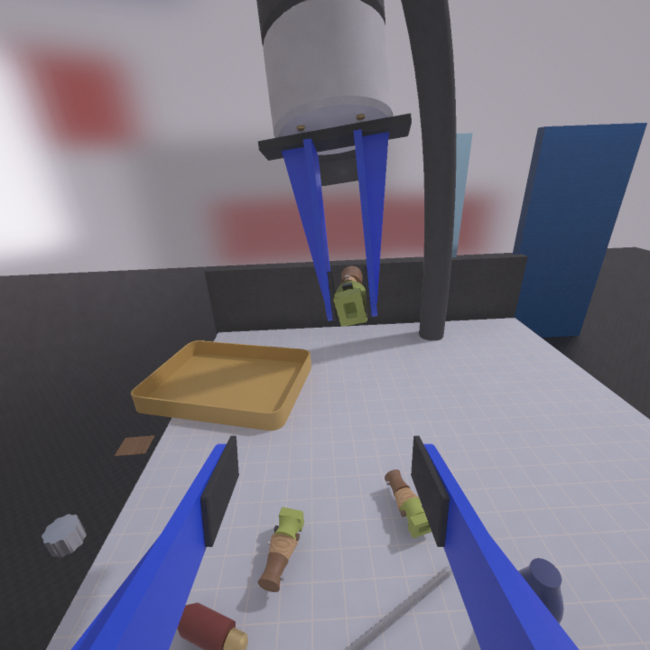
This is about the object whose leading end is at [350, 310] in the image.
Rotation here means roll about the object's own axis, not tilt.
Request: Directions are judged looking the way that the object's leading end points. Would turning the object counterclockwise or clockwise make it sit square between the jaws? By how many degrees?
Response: counterclockwise, 7°
